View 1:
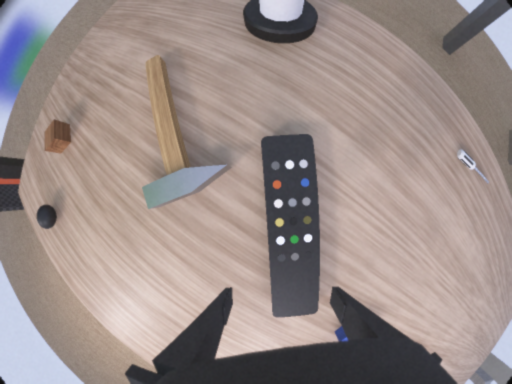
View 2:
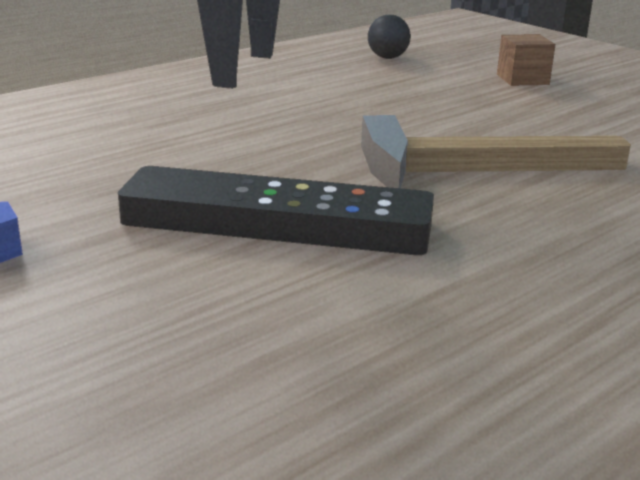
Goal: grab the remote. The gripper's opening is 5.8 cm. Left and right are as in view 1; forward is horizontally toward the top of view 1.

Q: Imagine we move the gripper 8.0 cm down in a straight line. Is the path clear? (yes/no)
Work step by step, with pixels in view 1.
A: Path of the gripper's tip: [282, 297] to [276, 254]
Height above the table: 8.2 cm to 0.2 cm
After 6.4 cm, a finger hits the remote at [310, 265].
Answer: no
